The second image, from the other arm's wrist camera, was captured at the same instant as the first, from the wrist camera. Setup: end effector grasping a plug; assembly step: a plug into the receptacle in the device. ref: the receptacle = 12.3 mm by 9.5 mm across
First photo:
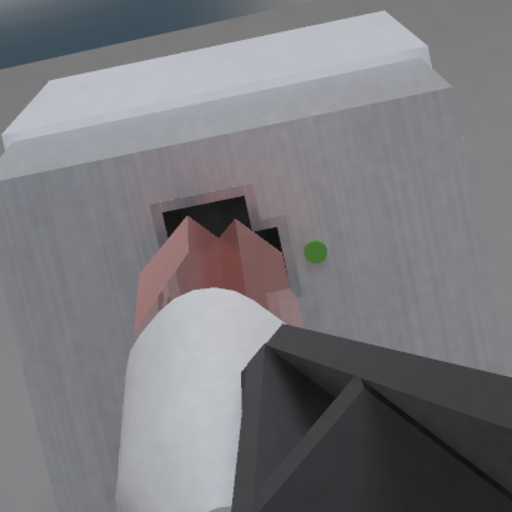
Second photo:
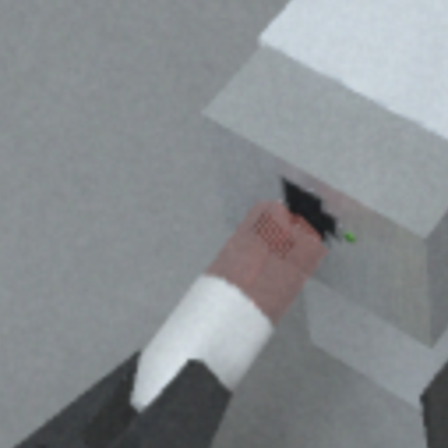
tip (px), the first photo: (217, 283)
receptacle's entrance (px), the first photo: (218, 270)
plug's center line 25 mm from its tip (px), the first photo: (232, 453)
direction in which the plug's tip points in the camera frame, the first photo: [-0.05, -0.21, 0.98]
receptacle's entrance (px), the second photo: (304, 210)
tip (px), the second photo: (293, 224)
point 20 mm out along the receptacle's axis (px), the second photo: (226, 306)
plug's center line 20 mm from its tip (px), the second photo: (218, 329)
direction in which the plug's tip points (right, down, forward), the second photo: [0.55, -0.71, 0.44]
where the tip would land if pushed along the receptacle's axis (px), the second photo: (304, 210)
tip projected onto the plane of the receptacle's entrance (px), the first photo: (217, 270)
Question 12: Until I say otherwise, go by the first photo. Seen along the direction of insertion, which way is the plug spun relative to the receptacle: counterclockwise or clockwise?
It's spun counterclockwise.
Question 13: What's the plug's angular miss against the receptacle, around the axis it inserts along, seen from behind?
40 degrees counterclockwise
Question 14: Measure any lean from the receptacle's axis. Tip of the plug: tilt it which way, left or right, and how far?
3° to the right
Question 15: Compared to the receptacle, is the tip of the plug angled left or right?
Left.
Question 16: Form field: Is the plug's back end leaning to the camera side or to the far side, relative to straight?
The back end leans 4° to the far side.
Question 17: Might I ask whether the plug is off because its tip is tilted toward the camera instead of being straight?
Yes
